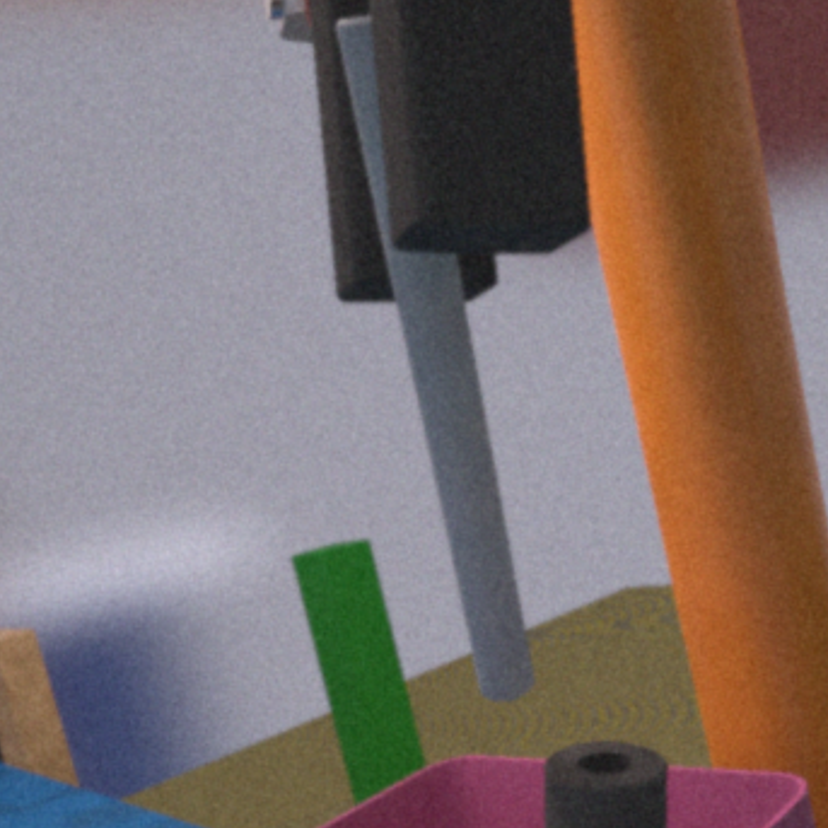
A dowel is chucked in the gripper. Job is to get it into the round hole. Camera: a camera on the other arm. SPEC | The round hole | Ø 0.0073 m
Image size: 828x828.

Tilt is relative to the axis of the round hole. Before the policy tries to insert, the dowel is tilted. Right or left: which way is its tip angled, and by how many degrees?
Right, 8 degrees

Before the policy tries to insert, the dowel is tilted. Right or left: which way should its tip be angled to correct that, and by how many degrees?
Left, 8 degrees

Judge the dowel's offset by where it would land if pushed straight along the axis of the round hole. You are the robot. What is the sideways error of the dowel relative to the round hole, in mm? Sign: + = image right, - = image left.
-12 mm

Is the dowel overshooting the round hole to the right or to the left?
left

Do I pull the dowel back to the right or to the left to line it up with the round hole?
right

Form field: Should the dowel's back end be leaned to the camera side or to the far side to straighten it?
The back end should be leaned 19° to the far side.
